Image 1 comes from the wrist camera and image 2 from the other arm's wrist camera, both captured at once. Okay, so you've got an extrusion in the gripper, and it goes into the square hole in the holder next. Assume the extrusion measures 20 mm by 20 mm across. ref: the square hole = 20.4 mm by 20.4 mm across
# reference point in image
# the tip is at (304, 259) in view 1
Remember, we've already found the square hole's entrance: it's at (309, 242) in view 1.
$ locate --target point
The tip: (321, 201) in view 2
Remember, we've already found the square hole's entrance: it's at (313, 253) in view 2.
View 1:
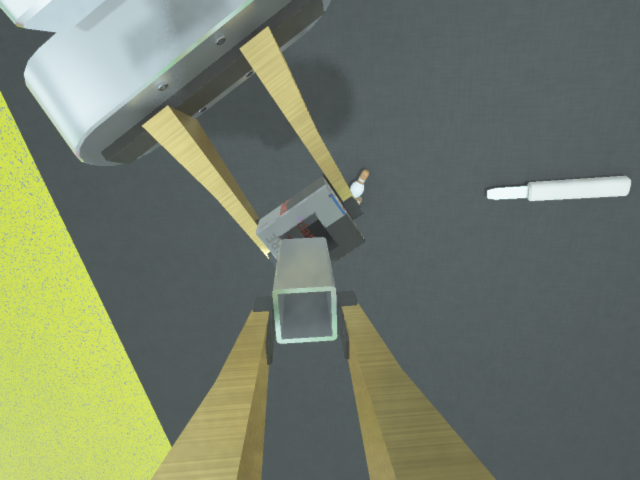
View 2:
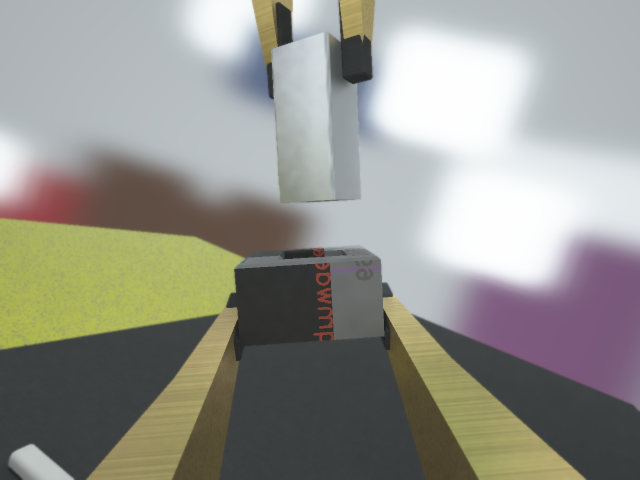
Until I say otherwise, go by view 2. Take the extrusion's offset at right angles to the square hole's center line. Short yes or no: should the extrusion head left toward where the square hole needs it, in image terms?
Yes

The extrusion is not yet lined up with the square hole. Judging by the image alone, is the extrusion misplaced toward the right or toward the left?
Toward the right

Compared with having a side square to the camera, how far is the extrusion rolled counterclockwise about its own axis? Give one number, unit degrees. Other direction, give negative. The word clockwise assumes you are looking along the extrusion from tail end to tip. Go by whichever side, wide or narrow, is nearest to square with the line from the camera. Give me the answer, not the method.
-30

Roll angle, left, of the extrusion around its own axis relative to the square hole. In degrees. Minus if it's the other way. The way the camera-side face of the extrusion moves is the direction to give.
32

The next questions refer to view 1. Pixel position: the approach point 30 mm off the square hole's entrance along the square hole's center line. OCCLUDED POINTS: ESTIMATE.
(311, 267)

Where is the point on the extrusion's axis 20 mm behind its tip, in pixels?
(304, 279)

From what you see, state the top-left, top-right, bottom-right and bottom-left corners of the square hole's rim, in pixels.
(278, 237), (314, 213), (338, 246), (303, 269)

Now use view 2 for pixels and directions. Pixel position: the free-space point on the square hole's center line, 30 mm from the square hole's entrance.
(308, 159)

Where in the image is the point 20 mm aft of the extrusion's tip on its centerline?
(318, 137)

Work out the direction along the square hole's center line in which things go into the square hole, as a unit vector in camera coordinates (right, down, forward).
[0.06, 0.99, 0.08]

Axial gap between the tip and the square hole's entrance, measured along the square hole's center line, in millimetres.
17 mm

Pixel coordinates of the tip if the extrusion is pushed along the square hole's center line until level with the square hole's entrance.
(324, 252)

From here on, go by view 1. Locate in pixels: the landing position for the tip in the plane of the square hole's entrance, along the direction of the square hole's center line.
(303, 246)
